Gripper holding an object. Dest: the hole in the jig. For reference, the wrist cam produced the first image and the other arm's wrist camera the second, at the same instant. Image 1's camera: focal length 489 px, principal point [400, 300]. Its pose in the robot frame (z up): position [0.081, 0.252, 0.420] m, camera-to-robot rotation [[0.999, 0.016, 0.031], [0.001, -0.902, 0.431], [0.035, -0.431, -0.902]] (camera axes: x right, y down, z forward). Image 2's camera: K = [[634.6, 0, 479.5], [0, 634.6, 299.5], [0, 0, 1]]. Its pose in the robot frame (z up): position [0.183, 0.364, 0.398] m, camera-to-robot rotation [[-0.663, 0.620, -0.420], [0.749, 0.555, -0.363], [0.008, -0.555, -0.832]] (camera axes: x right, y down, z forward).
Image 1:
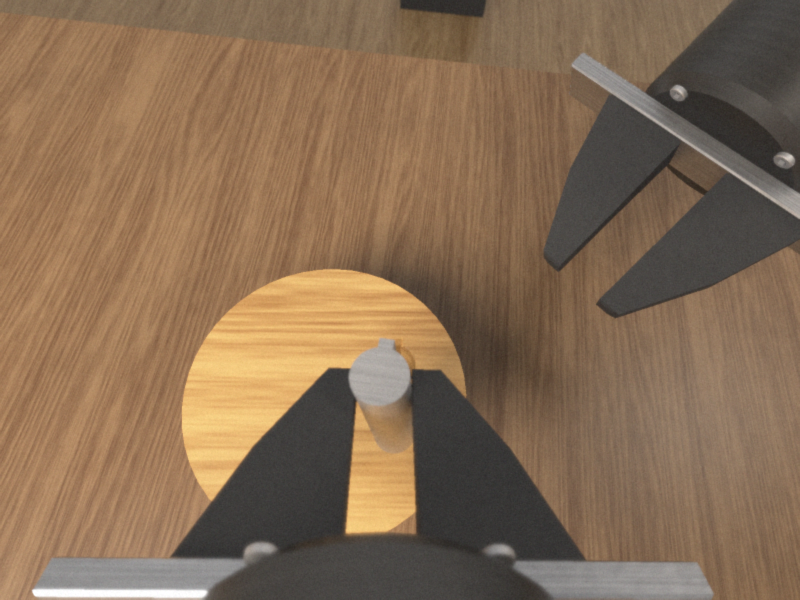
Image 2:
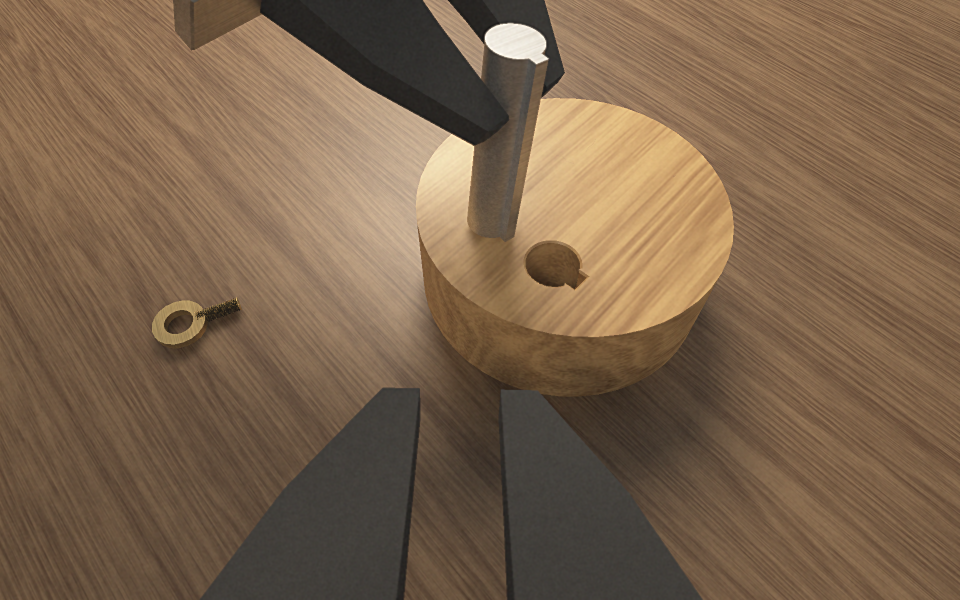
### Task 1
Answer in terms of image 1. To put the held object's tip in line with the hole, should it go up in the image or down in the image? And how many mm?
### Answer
24 mm up

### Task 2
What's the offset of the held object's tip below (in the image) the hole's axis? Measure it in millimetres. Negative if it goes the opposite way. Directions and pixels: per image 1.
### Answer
24

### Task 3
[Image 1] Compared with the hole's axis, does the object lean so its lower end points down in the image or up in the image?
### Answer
down

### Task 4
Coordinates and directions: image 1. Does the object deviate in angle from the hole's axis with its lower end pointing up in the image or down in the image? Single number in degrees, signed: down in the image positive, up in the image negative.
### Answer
2

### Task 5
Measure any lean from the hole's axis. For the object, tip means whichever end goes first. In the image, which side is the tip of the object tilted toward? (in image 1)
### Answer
Right

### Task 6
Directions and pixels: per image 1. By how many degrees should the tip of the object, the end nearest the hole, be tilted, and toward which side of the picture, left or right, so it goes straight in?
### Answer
5° to the left

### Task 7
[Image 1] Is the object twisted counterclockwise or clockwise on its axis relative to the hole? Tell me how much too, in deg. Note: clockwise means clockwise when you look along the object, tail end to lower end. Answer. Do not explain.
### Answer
10 degrees clockwise

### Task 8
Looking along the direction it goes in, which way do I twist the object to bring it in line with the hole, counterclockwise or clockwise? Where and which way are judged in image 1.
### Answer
Twist it 10° counterclockwise.

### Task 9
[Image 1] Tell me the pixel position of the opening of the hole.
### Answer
[393, 365]

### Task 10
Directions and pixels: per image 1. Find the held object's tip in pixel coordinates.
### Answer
[394, 432]

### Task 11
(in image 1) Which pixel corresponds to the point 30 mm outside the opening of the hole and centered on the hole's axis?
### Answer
[395, 334]

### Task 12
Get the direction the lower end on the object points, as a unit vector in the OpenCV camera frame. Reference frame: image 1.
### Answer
[0.05, 0.46, 0.89]

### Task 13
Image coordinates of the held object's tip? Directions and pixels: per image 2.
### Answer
[490, 220]

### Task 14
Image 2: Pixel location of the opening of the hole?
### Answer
[552, 263]

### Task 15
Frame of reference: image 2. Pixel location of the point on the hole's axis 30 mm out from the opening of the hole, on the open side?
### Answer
[565, 191]

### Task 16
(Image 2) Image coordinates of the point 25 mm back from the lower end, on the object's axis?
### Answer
[499, 157]

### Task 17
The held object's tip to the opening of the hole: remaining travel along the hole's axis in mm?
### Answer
1 mm

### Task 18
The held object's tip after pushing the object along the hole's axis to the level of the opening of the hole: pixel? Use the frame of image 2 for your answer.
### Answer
[490, 222]

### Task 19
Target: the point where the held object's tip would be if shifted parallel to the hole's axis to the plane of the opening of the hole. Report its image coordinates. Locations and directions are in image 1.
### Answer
[394, 432]

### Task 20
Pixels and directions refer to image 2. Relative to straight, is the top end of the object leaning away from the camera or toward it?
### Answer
It leans 3 degrees away from the camera.

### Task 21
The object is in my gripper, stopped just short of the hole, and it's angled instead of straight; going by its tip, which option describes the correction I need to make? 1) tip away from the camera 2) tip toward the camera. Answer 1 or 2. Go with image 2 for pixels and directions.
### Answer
1

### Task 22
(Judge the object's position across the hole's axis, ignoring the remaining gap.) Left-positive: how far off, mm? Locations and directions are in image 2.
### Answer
20 mm

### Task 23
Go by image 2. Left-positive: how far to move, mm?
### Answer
-20 mm
